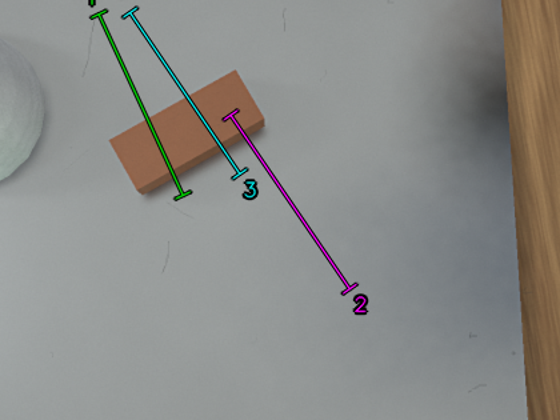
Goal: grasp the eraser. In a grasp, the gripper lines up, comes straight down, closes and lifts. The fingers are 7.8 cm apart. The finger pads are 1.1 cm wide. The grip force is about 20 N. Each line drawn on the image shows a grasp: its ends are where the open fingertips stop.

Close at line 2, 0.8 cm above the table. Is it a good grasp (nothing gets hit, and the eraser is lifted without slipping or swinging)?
No.
